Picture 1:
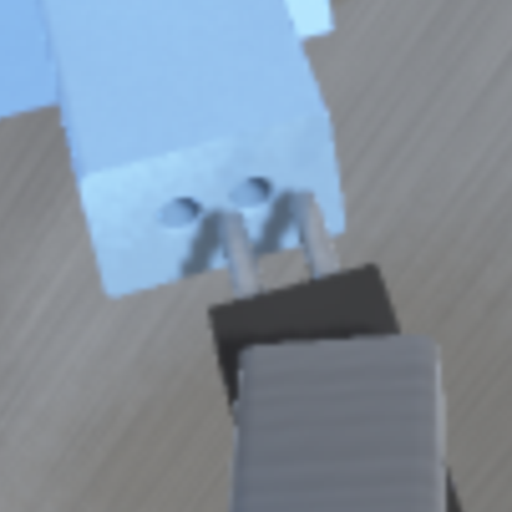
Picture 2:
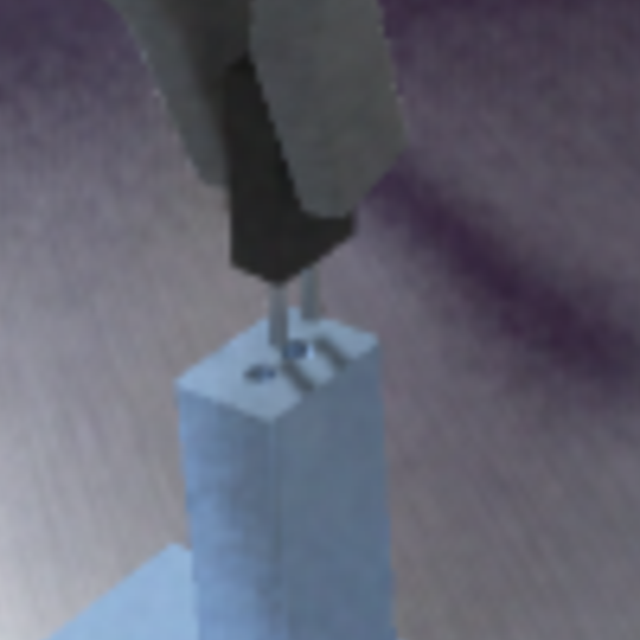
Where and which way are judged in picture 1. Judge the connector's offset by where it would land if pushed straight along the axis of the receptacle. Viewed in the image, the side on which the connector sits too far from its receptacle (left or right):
Right
